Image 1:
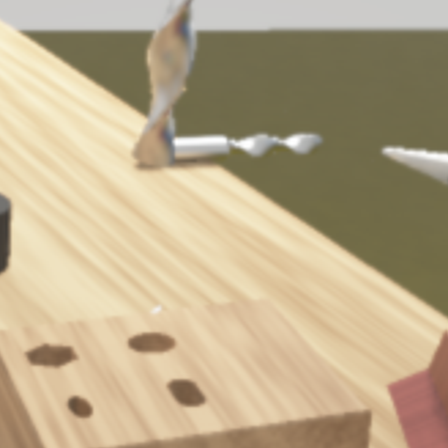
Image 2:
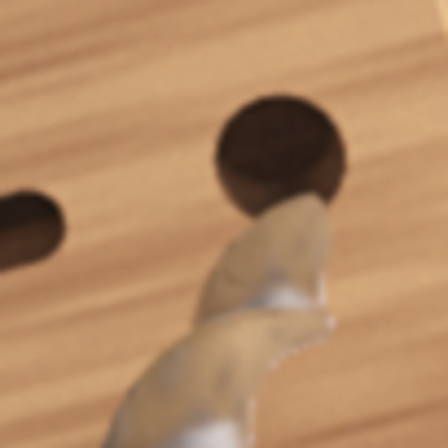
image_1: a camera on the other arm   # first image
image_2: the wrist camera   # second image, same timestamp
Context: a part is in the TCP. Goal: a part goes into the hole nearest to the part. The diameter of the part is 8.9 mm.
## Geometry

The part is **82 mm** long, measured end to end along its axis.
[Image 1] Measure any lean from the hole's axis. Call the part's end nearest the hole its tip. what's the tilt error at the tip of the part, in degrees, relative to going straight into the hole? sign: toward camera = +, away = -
-14°
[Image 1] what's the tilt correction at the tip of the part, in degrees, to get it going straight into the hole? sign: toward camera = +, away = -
+14°
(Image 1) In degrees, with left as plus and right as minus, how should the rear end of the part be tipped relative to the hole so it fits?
+9°
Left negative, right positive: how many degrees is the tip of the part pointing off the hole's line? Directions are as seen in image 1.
-9°
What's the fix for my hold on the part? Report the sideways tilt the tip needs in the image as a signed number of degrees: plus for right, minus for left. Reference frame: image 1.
9°
